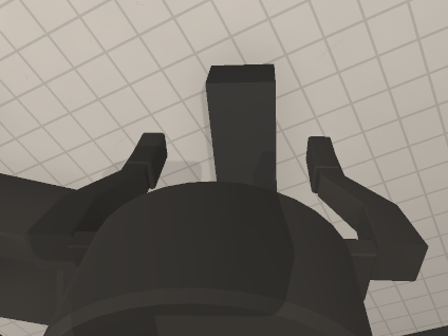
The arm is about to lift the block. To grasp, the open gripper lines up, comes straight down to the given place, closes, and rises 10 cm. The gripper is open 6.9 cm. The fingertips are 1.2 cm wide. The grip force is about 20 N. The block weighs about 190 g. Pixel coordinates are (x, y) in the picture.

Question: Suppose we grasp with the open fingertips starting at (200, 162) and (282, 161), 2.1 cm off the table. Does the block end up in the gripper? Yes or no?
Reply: Yes
